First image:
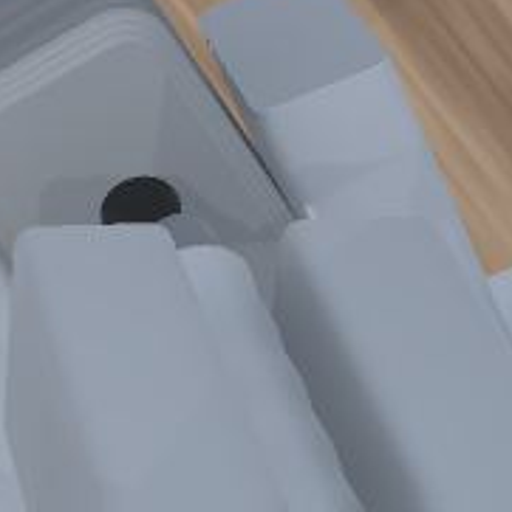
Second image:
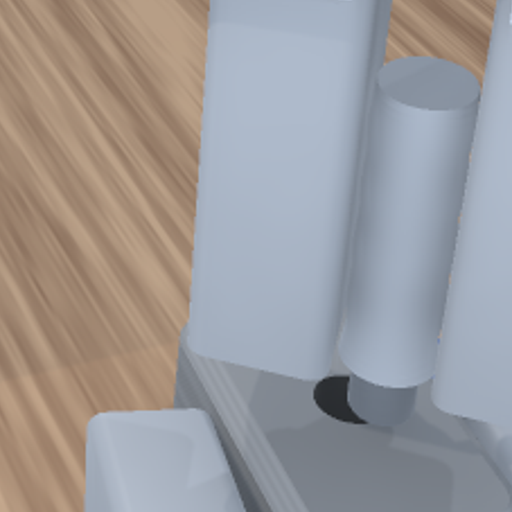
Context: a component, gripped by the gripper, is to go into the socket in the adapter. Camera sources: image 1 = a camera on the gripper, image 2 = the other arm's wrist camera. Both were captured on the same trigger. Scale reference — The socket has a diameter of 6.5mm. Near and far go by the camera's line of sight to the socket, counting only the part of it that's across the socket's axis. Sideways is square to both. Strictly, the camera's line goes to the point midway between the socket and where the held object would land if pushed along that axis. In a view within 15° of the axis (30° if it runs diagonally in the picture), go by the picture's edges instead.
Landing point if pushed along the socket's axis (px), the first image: (172,229)
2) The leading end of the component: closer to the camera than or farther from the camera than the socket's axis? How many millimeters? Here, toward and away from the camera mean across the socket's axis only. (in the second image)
1.9 mm closer
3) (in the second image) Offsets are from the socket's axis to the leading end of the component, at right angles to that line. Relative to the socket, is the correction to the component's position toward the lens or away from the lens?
Away from the lens
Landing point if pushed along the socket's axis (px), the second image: (378,419)
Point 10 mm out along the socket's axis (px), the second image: (364,310)
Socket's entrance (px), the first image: (140,211)
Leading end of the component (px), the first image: (178,241)
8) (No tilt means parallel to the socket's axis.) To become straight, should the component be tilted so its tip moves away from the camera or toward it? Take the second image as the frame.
It should be tilted so its tip moves toward the camera.
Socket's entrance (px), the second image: (350,399)
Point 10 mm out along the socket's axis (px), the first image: (176,284)
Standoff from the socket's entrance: 1.7 mm
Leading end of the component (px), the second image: (380,403)
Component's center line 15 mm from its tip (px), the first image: (234,368)
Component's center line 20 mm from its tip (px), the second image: (407,225)
